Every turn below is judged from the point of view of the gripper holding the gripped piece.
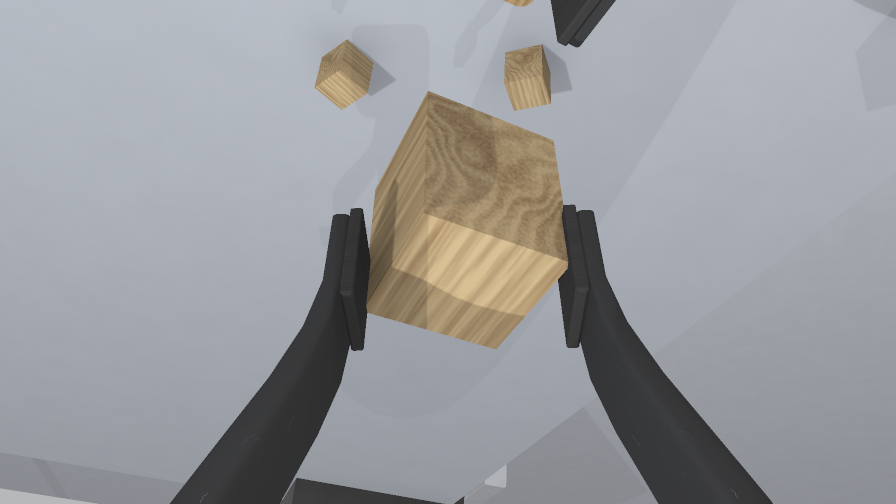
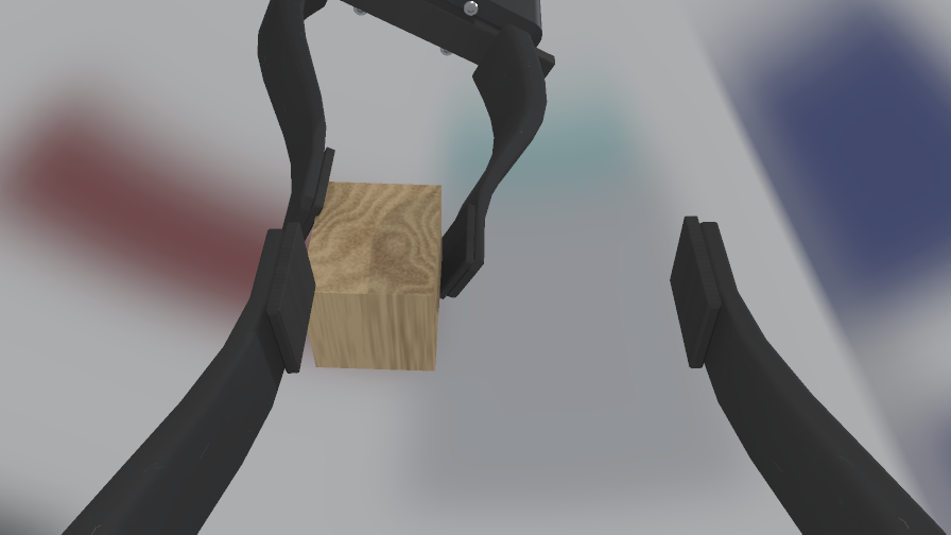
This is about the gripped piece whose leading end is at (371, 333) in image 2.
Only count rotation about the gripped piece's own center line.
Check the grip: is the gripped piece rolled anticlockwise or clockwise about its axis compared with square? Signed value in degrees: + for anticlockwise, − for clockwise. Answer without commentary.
-26.6
